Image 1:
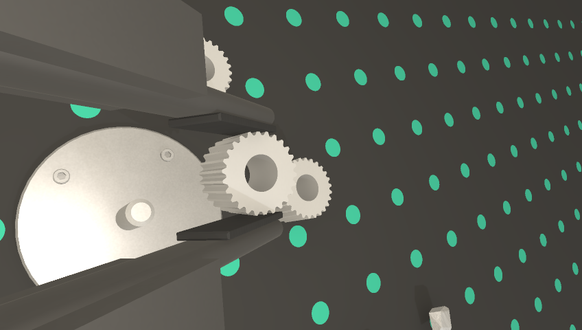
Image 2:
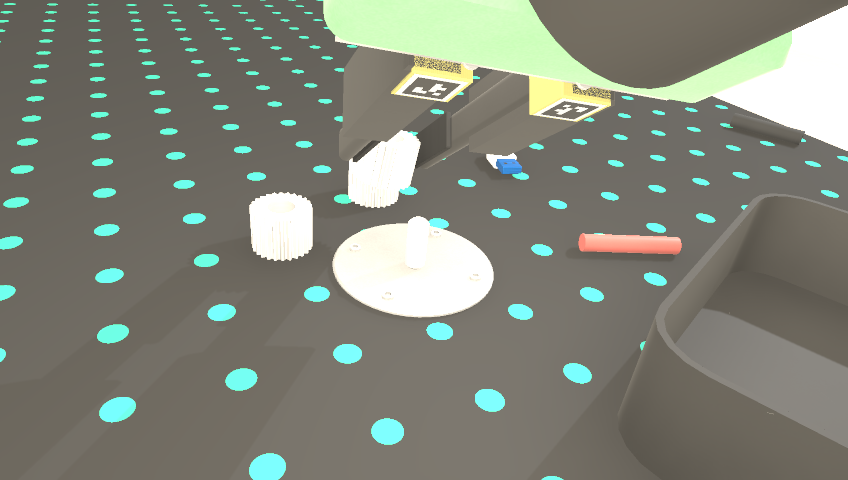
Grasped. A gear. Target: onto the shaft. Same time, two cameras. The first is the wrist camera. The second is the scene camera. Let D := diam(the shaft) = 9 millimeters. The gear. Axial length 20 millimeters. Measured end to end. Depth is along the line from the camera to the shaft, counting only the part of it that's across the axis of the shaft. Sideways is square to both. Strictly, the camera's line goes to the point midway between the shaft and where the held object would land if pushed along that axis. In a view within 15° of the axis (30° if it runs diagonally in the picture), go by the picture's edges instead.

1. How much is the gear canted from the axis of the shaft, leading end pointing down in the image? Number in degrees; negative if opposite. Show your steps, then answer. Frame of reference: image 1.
Leading end at (235, 175)
10 mm back along its center line: (247, 174)
If it were straight, that would be at (247, 169)
The difference has a component of 4.2 px down in the image
At about 2.97 px/mm, that's 4.2 / 2.97 = 1.4 mm
Its rear end leans asin(1.4 / 10) = 8° that way, so its leading end points up in the image
Answer: -8
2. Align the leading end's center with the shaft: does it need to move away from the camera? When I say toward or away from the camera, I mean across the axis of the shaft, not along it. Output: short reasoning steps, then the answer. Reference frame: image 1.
Image 1: leading end at (235, 175), shaft at (141, 211)
Image 2: leading end at (381, 176), shaft at (419, 220)
Let g be the gap along the axis, d the offset away from image 1's camera, and s the offset downward in image 1
s ≈ 1.8 mm
In image 1 it looks 33.3 mm out along the axis: 0.22 g + 0.98 d - 0.03 s = 33.3
In image 2 it looks 17.7 mm out along the axis: 0.87 g + 0.39 d + 0.3 s = 17.7
Solving: g = 5.0 mm, d = 32.9 mm
Answer: no
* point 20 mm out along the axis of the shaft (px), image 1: (156, 204)
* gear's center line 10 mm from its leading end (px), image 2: (386, 156)
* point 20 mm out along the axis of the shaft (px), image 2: (423, 176)
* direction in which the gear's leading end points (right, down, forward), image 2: [-0.23, 0.85, 0.48]
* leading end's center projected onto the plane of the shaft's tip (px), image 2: (381, 186)
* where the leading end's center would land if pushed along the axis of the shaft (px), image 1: (229, 177)
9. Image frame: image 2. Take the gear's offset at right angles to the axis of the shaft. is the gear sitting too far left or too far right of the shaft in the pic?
too far left
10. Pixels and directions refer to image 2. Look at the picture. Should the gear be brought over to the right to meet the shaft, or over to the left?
right
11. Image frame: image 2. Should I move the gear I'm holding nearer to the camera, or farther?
I should move it nearer.
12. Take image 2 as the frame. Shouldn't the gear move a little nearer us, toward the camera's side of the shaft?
Yes
